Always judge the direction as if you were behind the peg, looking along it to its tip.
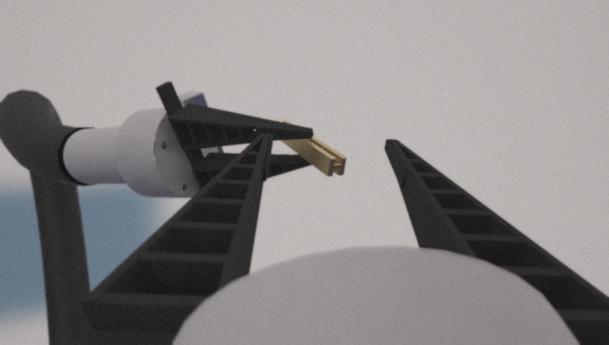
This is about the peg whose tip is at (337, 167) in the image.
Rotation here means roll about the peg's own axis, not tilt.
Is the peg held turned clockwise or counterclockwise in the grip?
Counterclockwise
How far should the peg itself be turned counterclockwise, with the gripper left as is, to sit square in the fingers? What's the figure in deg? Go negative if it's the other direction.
-21
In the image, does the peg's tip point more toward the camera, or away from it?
Toward
